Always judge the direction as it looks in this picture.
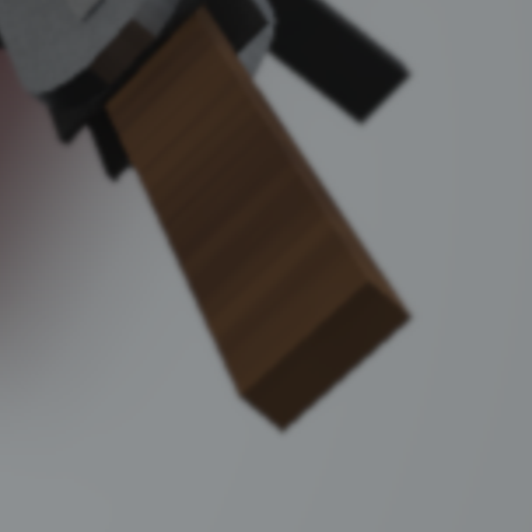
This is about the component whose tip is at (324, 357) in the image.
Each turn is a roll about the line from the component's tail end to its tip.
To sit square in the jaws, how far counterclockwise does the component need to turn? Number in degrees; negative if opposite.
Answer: 2
